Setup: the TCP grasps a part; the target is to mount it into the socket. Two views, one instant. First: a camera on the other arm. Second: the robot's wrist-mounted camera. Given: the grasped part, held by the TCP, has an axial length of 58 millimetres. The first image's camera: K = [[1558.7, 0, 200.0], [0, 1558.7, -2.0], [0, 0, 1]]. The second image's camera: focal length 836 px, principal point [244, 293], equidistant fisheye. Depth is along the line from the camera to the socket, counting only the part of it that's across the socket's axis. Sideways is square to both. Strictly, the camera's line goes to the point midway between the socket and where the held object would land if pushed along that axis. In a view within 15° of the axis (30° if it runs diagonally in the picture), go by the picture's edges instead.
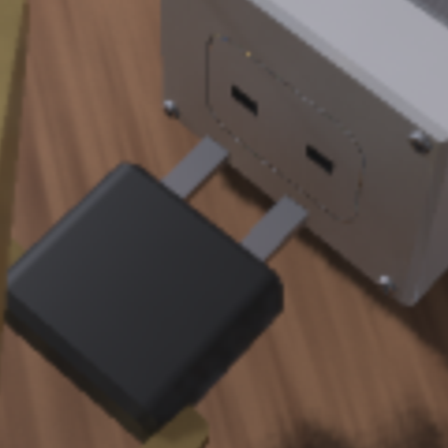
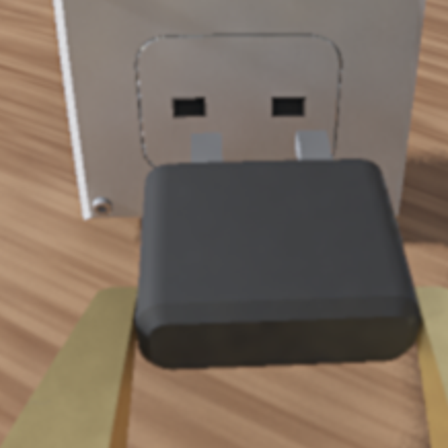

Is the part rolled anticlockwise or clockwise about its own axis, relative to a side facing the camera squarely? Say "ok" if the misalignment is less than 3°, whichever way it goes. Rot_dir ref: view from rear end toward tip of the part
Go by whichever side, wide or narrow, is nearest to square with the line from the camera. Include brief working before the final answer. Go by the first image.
Across its tip, its midline runs from [208, 139] to [309, 215]
Square to the camera, that would run from [211, 129] to [305, 224]
So it's rolled about 20° anticlockwise
Answer: Anticlockwise
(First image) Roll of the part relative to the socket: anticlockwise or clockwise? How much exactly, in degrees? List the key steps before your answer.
Across its tip, its midline runs from [208, 139] to [309, 215]
Matched to the socket, that would run from [208, 139] to [309, 215]
So it's rolled about 0°
Answer: 0°
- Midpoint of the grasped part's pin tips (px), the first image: [258, 176]
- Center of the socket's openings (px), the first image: [281, 129]
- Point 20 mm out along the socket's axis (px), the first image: [218, 186]
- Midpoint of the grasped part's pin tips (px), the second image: [258, 138]
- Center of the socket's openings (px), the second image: [238, 106]
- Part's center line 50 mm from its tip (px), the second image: [277, 308]
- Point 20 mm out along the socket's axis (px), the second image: [239, 156]
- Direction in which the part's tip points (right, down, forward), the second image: [-0.05, -0.70, 0.71]
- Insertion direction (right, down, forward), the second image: [-0.01, -0.68, 0.73]
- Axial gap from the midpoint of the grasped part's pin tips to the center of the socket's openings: 12.1 mm
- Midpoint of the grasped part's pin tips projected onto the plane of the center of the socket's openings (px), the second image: [257, 109]
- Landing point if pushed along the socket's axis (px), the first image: [295, 142]
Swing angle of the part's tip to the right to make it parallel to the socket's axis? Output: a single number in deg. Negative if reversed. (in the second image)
+2
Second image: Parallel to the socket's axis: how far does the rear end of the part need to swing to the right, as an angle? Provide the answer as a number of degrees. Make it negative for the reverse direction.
-2
